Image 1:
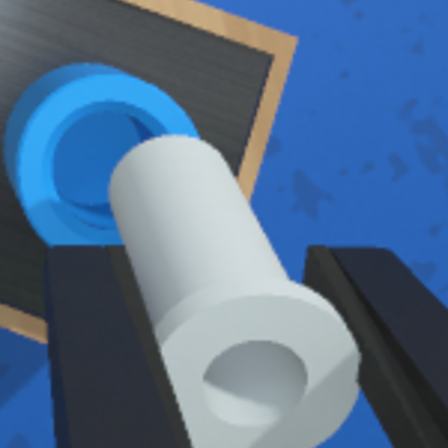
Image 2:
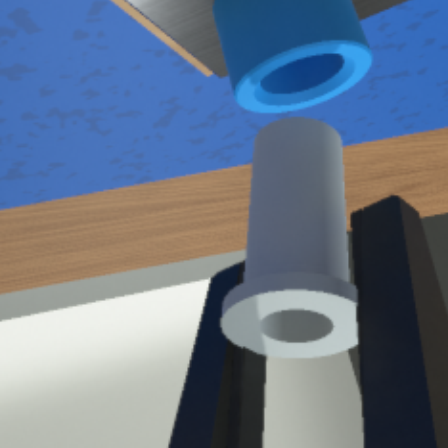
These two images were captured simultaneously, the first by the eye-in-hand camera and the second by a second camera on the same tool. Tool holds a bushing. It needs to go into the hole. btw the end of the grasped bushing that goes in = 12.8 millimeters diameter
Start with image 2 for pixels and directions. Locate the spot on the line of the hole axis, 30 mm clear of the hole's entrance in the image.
[373, 292]

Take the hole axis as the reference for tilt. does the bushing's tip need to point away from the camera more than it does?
no

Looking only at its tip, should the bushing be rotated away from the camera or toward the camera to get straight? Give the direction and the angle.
Toward the camera, 21°

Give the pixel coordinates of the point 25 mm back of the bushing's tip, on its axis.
[296, 322]

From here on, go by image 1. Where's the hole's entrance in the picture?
[111, 172]

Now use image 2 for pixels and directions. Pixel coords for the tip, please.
[297, 145]

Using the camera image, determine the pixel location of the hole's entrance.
[305, 81]

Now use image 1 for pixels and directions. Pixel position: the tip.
[169, 188]

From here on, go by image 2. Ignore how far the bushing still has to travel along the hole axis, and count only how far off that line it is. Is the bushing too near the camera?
No

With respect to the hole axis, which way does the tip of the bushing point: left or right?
right

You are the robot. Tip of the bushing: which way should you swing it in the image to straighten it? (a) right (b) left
b

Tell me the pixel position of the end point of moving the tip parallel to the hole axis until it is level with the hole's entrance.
[282, 94]

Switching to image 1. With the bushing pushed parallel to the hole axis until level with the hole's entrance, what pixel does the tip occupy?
[151, 173]
